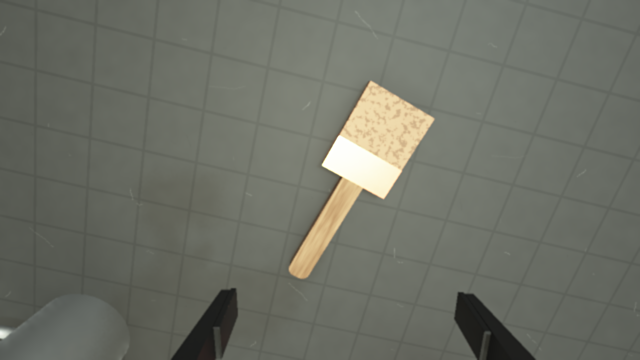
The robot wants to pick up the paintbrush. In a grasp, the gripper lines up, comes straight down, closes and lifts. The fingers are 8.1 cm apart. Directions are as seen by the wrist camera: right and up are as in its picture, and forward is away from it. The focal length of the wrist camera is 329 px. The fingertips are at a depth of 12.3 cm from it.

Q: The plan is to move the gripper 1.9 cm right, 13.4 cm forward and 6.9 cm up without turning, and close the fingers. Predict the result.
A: A finger hits the paintbrush on the way in.

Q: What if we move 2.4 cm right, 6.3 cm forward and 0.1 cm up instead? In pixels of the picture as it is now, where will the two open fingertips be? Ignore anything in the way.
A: [307, 257] and [450, 259]
